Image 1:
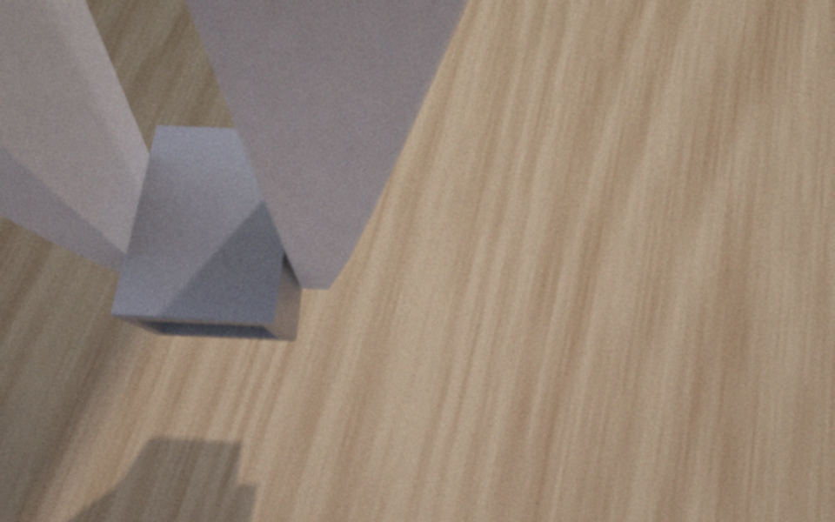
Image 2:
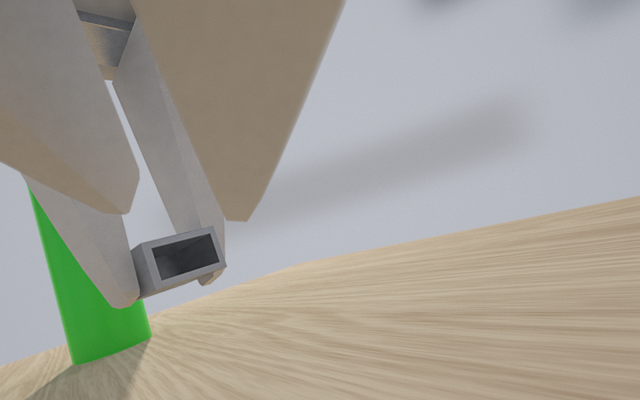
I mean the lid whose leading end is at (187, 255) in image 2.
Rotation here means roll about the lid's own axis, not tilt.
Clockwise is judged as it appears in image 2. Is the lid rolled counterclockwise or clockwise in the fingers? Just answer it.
counterclockwise

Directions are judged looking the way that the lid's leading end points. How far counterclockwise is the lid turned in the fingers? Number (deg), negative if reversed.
-4
